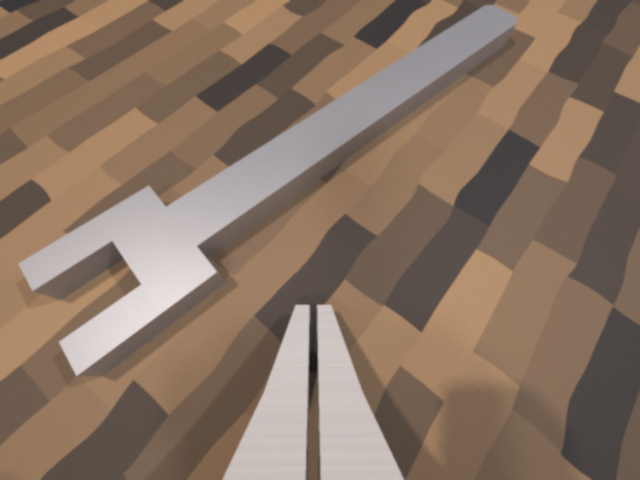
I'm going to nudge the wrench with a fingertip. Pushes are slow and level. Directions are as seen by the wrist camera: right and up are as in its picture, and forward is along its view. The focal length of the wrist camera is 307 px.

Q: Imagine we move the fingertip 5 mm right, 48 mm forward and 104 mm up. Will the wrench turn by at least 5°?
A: No.
